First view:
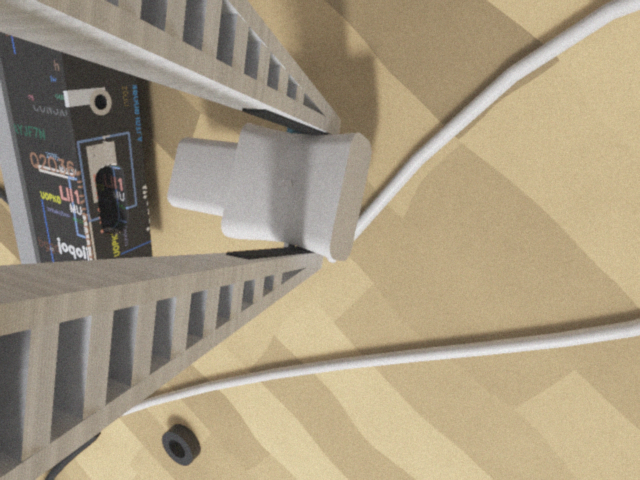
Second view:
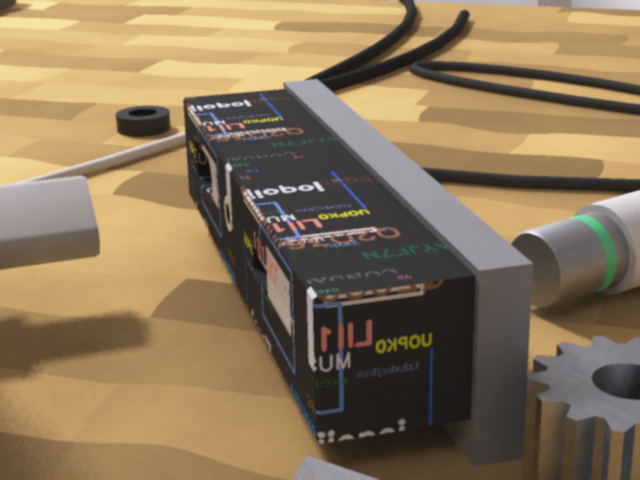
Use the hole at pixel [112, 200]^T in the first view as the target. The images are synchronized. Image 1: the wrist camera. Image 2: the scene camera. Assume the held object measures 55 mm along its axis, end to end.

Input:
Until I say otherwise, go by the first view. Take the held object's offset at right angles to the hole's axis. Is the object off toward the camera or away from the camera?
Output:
toward the camera

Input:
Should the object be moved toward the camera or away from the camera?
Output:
away from the camera

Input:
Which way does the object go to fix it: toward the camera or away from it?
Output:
Away from the camera, 2.5 mm.

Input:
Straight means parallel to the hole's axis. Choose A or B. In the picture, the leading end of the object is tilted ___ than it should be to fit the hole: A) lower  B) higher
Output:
A

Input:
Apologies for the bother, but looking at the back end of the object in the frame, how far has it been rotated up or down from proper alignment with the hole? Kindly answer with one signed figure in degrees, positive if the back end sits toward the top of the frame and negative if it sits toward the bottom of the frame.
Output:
+3°

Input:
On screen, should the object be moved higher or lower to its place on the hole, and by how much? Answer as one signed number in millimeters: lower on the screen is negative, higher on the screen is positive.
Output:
-13.6 mm

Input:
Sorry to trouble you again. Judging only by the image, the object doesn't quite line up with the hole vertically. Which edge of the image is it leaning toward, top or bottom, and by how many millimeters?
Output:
Top, 13.6 mm

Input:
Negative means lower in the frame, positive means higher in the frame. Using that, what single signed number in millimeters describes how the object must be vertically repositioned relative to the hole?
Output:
-13.6 mm

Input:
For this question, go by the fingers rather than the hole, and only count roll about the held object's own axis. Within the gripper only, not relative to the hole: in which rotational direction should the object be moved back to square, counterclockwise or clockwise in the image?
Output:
Counterclockwise

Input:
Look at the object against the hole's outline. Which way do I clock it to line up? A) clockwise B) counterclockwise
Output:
B
